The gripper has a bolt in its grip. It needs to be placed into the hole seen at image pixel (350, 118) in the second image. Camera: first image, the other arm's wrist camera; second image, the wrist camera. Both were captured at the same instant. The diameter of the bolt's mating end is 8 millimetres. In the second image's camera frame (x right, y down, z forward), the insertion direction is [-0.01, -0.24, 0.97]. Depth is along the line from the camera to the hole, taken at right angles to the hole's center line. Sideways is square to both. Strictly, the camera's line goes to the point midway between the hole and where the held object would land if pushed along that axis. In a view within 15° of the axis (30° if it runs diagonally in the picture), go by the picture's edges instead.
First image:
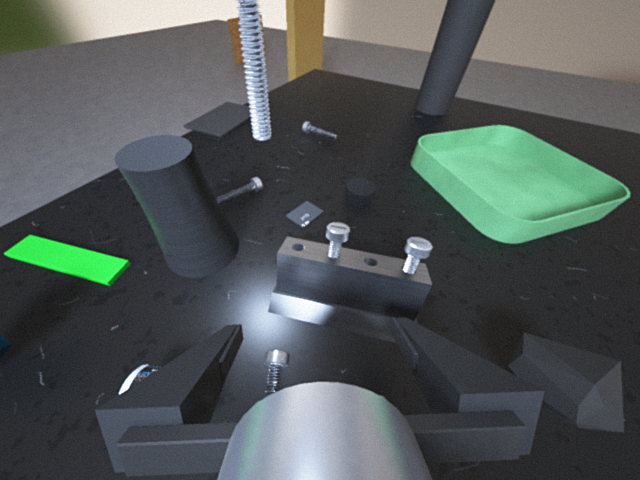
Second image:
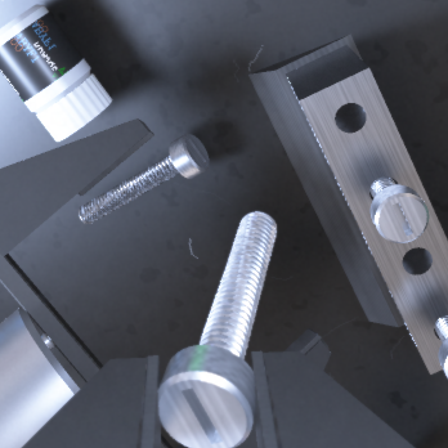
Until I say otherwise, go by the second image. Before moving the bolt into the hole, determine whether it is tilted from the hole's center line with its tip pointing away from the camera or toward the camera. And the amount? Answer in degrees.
1° toward
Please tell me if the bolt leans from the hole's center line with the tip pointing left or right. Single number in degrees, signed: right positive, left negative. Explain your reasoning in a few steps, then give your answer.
Tip at (258, 226)
50 mm back along its center line: (210, 388)
If it were straight, that would be at (286, 357)
The difference has a component of 84.6 px left
At about 6.38 px/mm, that's 84.6 / 6.38 = 13.3 mm
Its rear end leans asin(13.3 / 50) = 15° that way, so its tip points right
=> 15
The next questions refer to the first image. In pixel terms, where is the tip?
(262, 137)
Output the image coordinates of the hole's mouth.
(298, 247)
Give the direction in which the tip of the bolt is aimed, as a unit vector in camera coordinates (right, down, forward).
[-0.06, 0.66, 0.75]
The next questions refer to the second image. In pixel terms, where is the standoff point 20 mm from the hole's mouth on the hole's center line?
(364, 138)
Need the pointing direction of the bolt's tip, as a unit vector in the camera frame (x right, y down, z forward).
[0.22, -0.36, 0.91]
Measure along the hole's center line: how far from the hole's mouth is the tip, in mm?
75.2 mm
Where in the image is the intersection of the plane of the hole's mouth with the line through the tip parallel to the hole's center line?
(237, 125)
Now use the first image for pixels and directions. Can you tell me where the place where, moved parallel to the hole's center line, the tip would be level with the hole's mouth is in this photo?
(264, 269)
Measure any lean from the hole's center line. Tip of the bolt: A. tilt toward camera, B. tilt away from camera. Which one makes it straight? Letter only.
A
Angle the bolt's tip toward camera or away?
toward
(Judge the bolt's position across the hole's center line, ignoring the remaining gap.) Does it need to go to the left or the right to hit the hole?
right
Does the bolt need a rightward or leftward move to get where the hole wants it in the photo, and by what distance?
Rightward, 21.4 mm
